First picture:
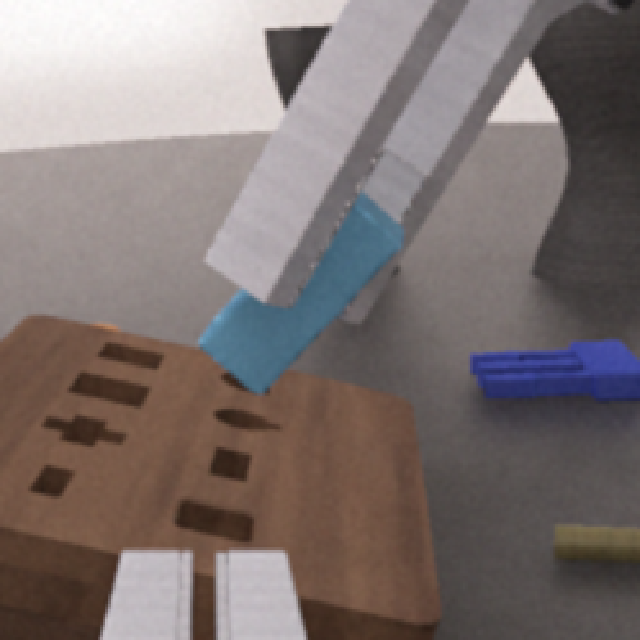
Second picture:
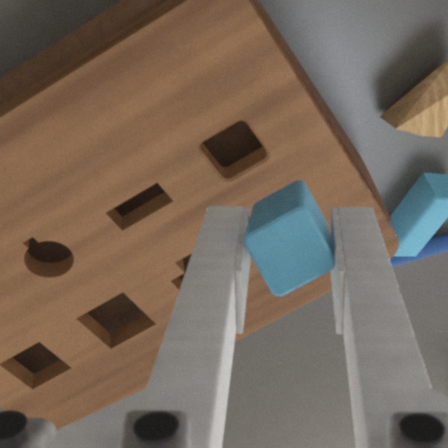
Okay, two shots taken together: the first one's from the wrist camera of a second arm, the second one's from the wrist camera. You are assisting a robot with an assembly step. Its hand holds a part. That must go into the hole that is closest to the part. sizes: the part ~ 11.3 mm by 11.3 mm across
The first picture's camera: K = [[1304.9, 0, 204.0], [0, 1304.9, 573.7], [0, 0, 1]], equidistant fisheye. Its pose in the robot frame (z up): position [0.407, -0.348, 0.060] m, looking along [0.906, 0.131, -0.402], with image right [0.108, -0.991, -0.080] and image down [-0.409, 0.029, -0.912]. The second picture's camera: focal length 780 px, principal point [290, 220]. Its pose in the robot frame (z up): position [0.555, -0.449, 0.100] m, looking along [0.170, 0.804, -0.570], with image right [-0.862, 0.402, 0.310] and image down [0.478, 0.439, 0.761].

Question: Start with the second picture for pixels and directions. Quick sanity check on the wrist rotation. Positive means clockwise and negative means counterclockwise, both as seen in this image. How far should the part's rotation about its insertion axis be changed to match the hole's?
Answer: -2.4°
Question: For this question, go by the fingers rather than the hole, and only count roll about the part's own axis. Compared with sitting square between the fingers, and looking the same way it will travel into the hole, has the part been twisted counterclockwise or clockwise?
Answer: counterclockwise
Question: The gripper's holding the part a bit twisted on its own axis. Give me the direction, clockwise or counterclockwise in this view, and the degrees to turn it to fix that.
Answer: Clockwise, 29.2°
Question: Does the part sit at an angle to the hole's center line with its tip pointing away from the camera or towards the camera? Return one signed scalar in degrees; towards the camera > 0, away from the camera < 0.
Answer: -28.1
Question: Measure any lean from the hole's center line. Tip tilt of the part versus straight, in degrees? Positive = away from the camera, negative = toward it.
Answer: +28.1°
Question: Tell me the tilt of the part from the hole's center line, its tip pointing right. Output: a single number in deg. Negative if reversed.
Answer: 4.4
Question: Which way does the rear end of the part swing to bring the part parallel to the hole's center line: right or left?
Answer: right
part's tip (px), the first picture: [234, 360]
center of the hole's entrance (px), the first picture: [215, 519]
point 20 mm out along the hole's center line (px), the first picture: [244, 393]
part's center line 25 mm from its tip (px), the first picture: [355, 228]
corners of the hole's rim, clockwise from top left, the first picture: [183, 496], [256, 513], [250, 542], [173, 524]
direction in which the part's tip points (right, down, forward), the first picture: [-0.63, 0.64, 0.44]
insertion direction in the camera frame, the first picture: [-0.20, 0.88, 0.42]
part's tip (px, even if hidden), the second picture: [290, 216]
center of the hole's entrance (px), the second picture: [234, 151]
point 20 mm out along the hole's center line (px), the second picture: [247, 206]
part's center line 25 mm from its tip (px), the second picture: [289, 247]
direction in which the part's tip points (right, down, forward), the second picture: [0.00, -0.20, 0.98]
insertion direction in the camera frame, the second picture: [-0.18, -0.61, 0.77]
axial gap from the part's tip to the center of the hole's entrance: 26 mm
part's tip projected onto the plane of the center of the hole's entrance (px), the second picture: [267, 143]
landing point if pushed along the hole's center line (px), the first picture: [195, 533]
